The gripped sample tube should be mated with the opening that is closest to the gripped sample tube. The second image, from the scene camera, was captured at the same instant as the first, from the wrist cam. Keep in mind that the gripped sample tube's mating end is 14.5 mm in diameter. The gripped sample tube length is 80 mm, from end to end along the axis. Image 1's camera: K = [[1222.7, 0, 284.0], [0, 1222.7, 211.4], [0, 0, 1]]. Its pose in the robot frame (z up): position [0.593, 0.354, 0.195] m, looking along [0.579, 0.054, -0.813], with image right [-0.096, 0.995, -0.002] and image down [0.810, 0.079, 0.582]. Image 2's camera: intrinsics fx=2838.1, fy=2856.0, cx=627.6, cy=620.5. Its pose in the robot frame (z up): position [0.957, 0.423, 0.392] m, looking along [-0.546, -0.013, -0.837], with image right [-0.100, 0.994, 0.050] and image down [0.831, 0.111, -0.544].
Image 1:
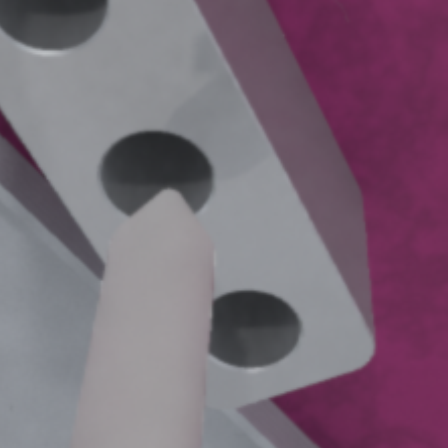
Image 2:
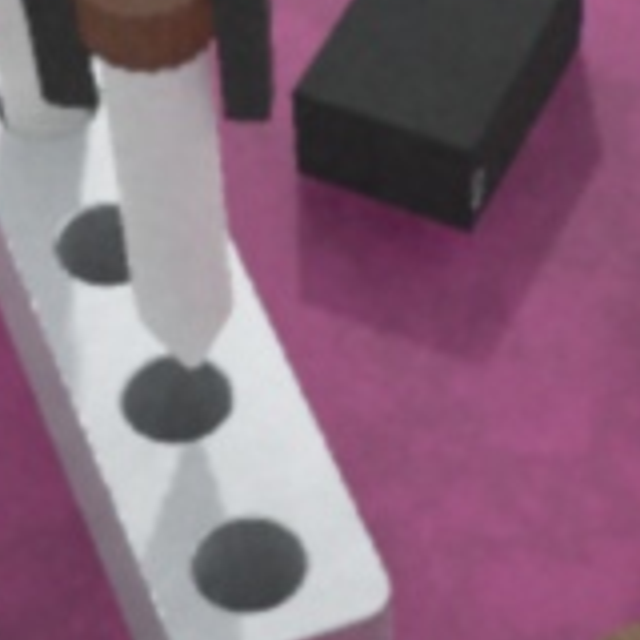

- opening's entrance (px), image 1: [156, 180]
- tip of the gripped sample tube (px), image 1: [170, 199]
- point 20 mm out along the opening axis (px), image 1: [144, 262]
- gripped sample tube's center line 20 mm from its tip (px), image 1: [158, 287]
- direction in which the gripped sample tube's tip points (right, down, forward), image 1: [0.00, -0.58, 0.81]
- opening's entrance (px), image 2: [177, 397]
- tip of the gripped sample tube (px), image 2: [191, 358]
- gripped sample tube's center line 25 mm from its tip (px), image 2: [178, 249]
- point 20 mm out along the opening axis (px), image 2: [165, 314]
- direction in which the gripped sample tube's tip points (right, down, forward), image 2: [-0.05, 0.54, 0.84]
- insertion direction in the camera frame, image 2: [-0.05, 0.54, 0.84]
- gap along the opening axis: 0.007 m
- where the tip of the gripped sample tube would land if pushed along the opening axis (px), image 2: [195, 388]
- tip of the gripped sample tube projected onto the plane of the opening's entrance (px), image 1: [173, 170]
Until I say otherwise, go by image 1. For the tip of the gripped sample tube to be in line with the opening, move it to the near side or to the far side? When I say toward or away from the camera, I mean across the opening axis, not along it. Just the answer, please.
far side
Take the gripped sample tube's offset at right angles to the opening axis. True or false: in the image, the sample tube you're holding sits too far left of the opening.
False
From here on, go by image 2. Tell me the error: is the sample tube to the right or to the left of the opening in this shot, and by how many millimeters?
To the right, 3 millimeters
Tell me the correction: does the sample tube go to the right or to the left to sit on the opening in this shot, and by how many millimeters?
To the left, 3 millimeters
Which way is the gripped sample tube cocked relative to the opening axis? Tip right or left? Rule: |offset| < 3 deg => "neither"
neither
